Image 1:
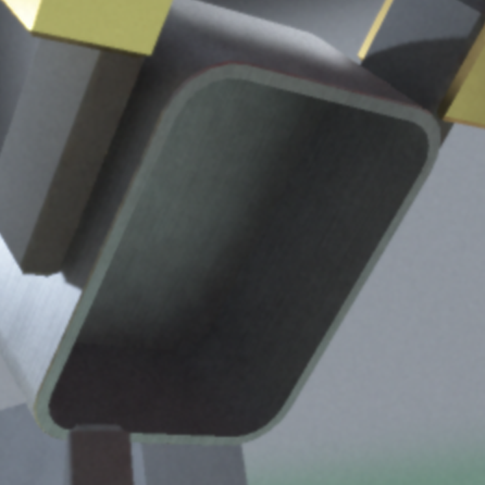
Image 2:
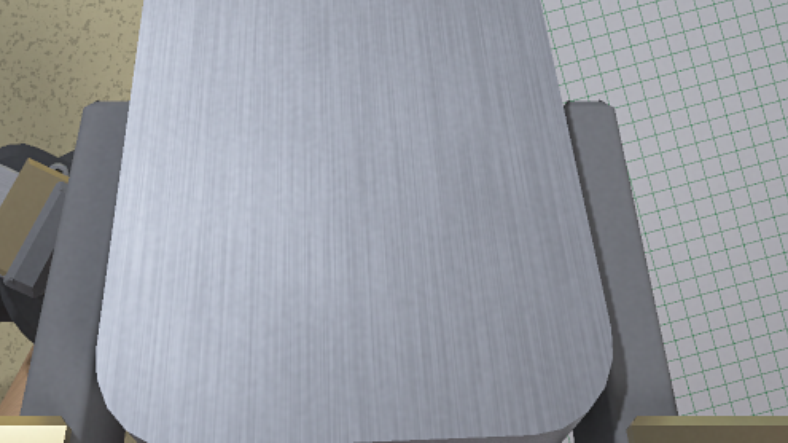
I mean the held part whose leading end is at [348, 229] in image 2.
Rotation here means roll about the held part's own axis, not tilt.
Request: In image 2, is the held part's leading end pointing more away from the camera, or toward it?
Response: away

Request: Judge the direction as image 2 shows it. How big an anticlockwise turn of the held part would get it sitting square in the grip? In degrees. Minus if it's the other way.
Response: -2
